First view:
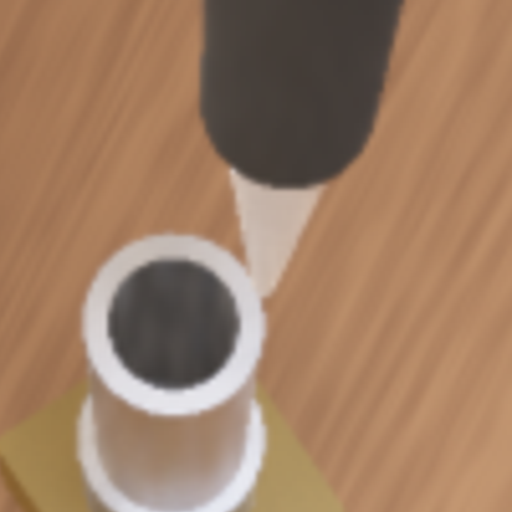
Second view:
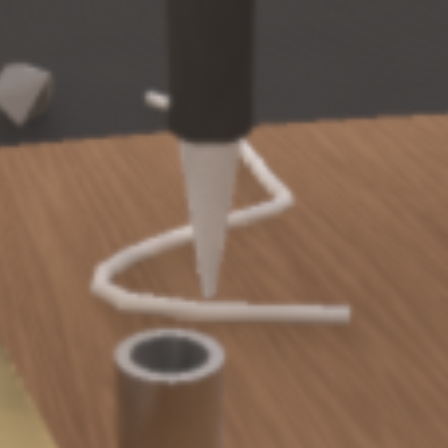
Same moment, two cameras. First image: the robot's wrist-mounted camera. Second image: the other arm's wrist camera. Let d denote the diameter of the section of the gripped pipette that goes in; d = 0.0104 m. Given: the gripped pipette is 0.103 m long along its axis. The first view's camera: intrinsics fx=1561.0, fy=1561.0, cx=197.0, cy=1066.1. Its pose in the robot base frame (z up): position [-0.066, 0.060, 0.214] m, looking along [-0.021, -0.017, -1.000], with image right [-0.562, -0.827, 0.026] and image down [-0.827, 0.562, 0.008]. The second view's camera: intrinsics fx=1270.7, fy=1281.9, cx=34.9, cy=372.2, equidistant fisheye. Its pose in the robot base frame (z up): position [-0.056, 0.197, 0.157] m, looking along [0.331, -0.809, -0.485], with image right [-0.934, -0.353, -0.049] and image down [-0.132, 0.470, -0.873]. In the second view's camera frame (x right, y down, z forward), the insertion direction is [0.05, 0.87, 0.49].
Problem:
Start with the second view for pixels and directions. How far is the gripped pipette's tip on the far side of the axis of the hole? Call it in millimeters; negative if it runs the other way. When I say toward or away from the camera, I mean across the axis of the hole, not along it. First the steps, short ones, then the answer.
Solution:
The second view: lower end at [208, 294], hole at [169, 354]
The first view: lower end at [263, 286], hole at [173, 324]
Let g be the gap along the axis, d the offset away from the second view's camera, and s the offset to the right in the second view
s ≈ 6.5 mm
In the second view it looks 9.9 mm out along the axis: 0.88 g + 0.48 d - 0.01 s = 9.9
In the first view it looks 8.4 mm across the axis (right is positive): 0.64 d + 0.76 s = 8.4
Solving: g = 8.4 mm, d = 5.4 mm
Answer: 5.4
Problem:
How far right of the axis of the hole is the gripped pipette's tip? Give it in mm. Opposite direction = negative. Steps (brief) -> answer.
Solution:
Lower end at [208, 294], hole at [169, 354]
Gap along the axis ≈ 8.4 mm
Pushed straight in, it lands at [208, 339]
Its miss has a component of 38.4 px right
Scale that way ≈ 5.95 px/mm
Offset = 38.4 / 5.95 = 6.5 mm
Answer: 6.5
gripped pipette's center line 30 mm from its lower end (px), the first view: [289, 92]
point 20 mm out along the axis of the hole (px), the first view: [176, 217]
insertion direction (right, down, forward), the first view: [-0.03, -0.01, 1.00]
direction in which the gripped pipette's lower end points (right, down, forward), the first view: [-0.03, -0.01, 1.00]
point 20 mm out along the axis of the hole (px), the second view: [169, 242]
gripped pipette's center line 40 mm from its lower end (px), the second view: [210, 59]
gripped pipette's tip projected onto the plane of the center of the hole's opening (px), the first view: [257, 327]
